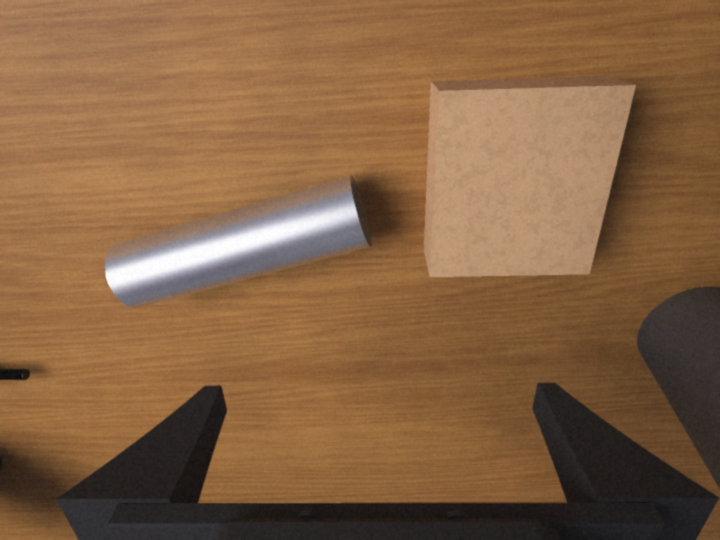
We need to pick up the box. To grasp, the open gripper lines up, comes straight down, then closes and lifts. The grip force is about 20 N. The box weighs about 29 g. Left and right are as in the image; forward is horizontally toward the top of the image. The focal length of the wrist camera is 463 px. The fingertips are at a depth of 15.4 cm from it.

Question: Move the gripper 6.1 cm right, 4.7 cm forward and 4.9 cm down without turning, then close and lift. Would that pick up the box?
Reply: No.

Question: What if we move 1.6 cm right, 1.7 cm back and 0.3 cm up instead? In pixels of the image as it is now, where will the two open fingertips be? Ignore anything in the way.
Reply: [276, 440] and [577, 438]

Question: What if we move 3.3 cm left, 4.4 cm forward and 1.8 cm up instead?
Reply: [54, 320] and [458, 315]
